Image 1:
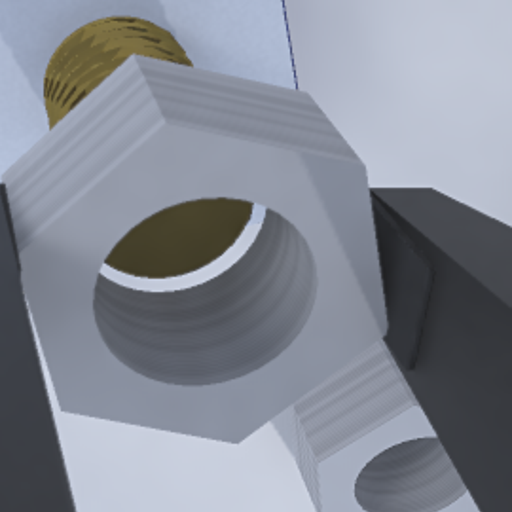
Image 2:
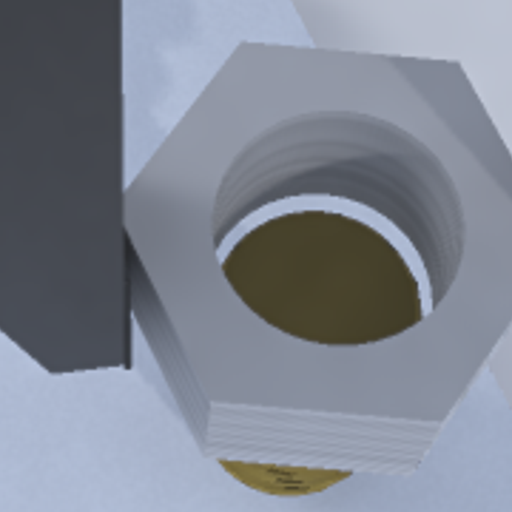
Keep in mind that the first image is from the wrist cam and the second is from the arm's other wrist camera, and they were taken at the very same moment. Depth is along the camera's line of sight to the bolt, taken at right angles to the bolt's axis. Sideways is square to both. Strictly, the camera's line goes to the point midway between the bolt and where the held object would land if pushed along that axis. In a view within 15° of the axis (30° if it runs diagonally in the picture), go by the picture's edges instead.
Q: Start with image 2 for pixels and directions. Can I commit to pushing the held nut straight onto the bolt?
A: Yes. It's lined up and straight, so push it straight on.
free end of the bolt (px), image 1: (165, 205)
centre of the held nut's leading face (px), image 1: (168, 209)
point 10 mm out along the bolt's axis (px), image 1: (185, 252)
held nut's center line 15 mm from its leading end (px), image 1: (199, 284)
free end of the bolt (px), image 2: (317, 304)
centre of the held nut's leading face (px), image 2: (318, 299)
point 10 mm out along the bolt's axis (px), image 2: (328, 263)
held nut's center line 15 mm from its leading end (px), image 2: (336, 235)
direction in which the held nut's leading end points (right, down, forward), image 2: [-0.05, 0.29, 0.96]
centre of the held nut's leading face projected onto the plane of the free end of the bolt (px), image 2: (317, 303)
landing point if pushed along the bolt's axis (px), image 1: (166, 204)
